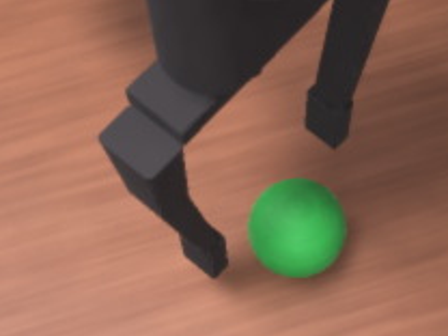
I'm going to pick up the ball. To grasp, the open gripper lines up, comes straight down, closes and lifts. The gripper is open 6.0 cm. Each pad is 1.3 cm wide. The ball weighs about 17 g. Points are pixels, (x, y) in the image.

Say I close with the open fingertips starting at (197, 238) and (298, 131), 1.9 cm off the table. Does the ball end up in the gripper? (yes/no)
no
